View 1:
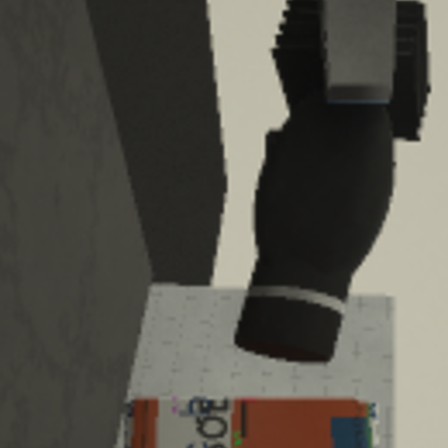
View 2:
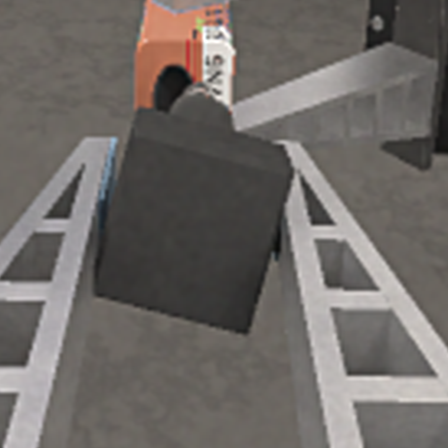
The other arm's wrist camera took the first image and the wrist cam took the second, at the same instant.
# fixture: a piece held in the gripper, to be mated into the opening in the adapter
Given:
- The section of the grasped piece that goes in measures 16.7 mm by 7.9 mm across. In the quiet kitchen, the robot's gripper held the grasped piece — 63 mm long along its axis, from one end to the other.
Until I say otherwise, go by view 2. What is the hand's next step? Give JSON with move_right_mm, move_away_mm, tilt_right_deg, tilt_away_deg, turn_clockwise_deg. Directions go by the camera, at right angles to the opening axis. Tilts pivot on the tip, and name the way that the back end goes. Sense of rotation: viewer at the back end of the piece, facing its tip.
{"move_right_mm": -3.9, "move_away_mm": 1.5, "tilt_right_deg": 0, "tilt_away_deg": 14, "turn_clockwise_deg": -14}
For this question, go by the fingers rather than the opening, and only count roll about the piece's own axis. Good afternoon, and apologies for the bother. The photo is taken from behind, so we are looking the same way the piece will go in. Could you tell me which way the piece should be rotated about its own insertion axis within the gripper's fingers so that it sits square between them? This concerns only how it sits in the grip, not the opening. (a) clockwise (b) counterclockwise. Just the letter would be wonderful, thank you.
b
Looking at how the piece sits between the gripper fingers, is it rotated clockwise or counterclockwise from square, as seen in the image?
Clockwise
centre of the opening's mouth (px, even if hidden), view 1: [272, 420]
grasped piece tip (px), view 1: [281, 352]
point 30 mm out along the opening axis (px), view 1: [272, 251]
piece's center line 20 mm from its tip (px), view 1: [310, 243]
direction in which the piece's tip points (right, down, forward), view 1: [-0.24, 0.91, -0.33]
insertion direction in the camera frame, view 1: [0.00, 0.94, -0.34]
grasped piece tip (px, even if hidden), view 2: [191, 118]
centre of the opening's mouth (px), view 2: [174, 101]
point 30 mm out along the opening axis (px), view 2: [169, 174]
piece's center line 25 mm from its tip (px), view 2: [191, 152]
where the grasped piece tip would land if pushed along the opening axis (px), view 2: [191, 96]
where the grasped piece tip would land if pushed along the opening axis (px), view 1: [281, 413]
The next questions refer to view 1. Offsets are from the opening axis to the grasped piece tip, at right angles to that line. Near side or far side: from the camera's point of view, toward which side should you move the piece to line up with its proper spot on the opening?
Far side
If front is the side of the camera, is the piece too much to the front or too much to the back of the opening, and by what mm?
Too much to the front, 4 mm.
